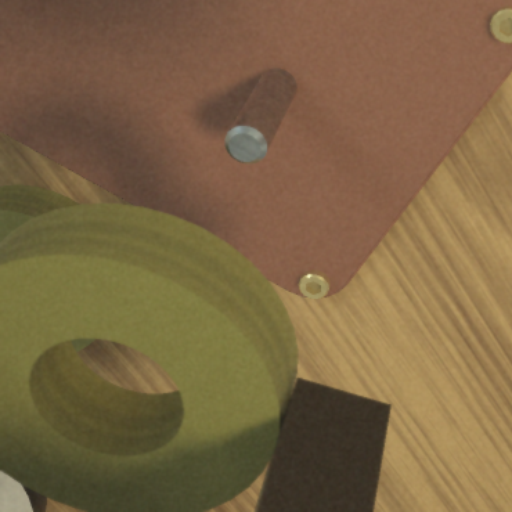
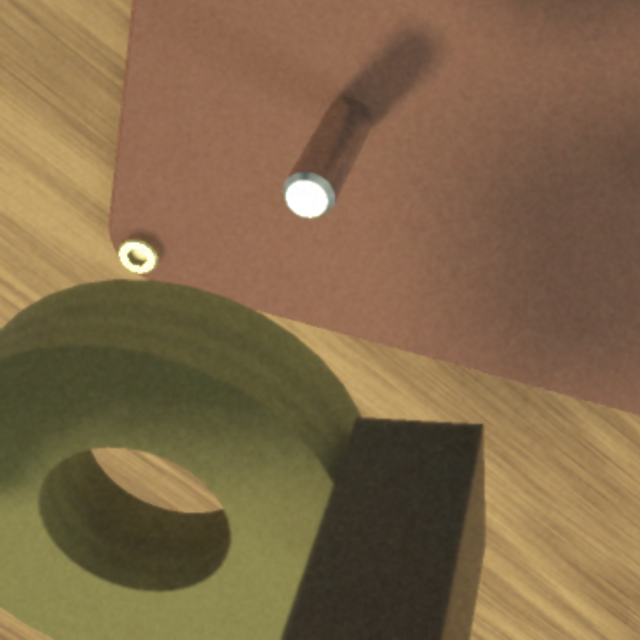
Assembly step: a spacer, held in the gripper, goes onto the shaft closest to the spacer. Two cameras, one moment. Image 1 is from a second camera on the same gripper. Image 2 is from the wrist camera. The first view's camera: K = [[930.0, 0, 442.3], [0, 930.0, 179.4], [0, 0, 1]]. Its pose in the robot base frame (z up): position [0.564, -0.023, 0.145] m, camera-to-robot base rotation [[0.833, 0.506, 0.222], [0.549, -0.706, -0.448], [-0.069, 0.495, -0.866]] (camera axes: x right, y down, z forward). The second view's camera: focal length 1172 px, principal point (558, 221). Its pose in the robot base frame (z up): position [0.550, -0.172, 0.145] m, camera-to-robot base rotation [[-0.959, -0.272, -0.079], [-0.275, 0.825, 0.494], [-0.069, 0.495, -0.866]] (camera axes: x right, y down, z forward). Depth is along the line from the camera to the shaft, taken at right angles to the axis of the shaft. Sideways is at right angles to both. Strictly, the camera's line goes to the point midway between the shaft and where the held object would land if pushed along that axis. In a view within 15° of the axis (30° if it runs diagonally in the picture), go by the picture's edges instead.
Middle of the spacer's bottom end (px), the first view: (139, 339)
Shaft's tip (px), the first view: (244, 147)
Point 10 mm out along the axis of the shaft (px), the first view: (226, 181)
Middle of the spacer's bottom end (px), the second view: (175, 446)
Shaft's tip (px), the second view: (306, 199)
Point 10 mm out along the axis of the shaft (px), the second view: (283, 242)
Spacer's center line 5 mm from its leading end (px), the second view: (154, 486)
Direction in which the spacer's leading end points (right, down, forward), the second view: [0.07, -0.49, 0.87]
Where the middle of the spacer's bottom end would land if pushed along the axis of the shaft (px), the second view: (306, 199)
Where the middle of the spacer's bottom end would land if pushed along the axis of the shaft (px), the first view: (244, 147)
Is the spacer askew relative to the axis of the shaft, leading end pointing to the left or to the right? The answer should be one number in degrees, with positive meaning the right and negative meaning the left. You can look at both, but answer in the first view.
0
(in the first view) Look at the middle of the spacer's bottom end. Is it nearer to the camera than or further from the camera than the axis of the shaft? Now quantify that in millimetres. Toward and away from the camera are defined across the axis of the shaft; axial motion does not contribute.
0.1 mm nearer
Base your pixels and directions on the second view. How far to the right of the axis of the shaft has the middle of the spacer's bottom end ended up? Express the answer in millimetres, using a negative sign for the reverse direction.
0.0
